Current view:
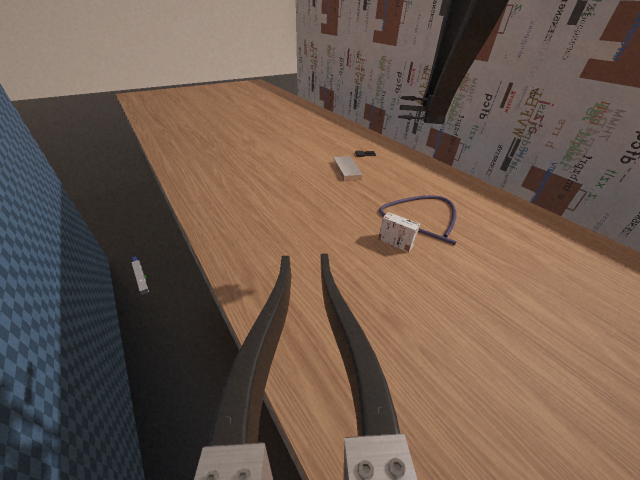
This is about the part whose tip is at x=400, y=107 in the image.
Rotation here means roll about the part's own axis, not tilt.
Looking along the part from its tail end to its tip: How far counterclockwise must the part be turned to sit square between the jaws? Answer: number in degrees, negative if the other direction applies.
29

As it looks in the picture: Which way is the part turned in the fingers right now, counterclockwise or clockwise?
Counterclockwise

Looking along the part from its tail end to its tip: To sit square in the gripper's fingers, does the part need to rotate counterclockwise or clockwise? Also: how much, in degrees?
Counterclockwise, 29°
